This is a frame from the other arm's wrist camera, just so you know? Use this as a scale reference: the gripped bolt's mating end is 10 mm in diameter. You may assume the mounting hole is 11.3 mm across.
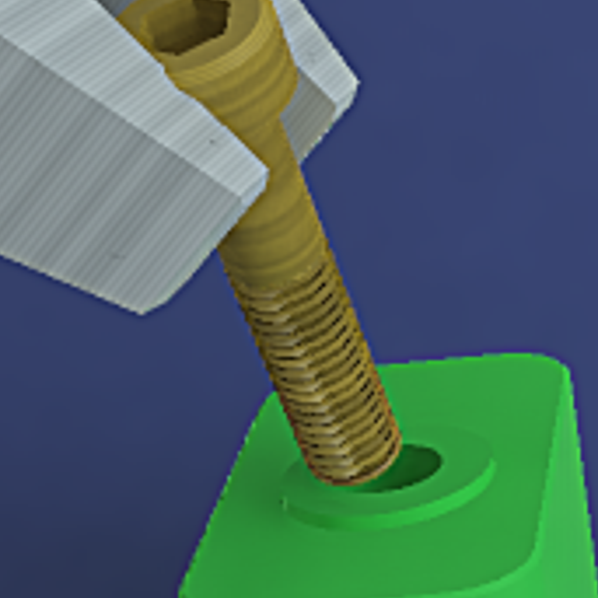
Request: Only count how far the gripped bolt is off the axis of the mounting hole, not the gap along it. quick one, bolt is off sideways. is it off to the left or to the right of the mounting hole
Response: to the left

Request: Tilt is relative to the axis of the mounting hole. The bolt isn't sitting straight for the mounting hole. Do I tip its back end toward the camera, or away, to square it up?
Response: Away

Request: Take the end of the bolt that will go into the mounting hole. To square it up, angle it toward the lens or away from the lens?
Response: Toward the lens

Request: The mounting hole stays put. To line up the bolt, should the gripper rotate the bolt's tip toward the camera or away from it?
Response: Rotate the tip 21° toward the camera.

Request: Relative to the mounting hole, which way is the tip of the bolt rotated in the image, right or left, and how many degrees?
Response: Right, 8 degrees

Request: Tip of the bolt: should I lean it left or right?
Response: Left.

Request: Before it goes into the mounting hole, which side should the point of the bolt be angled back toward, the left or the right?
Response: It should be angled back toward the left.
